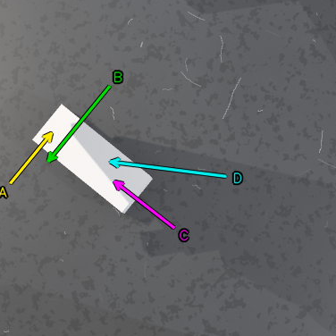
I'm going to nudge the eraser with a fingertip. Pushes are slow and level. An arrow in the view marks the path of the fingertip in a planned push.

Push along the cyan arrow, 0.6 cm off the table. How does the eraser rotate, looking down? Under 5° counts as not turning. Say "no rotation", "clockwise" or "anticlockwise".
clockwise
